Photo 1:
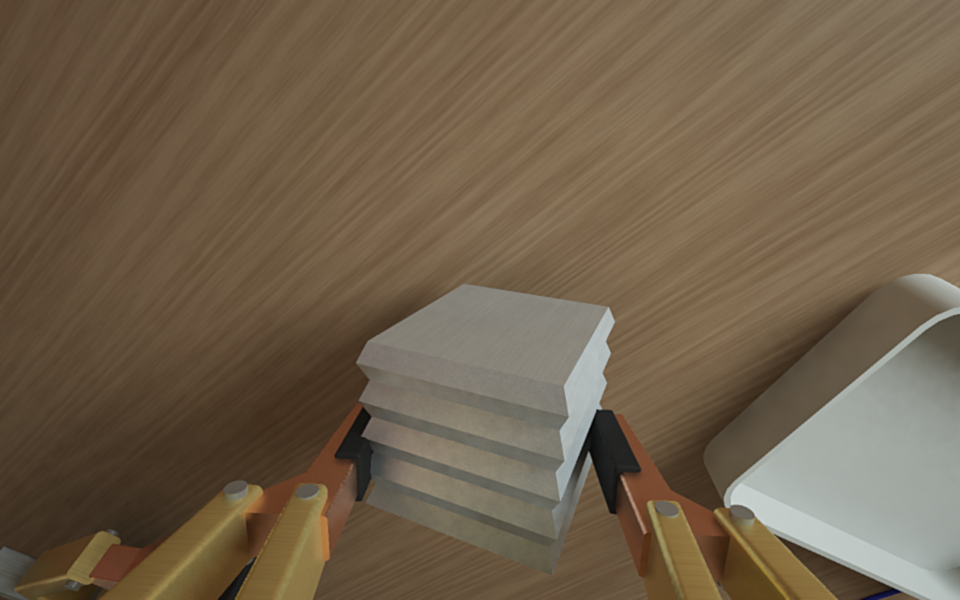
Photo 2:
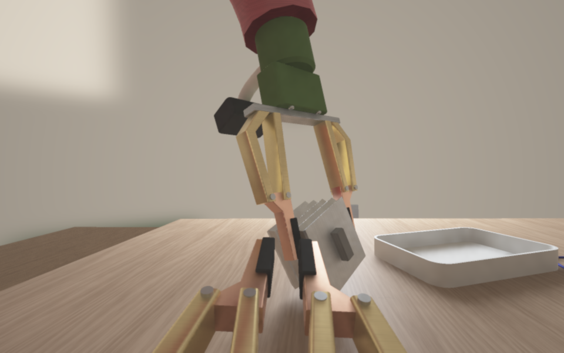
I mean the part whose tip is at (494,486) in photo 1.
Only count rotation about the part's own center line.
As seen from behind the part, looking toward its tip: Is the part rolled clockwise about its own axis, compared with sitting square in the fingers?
Yes
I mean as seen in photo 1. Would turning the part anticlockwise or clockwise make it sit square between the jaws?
Anticlockwise
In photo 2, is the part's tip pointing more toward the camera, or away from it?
Toward
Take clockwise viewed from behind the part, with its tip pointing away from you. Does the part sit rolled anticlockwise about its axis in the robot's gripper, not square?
No
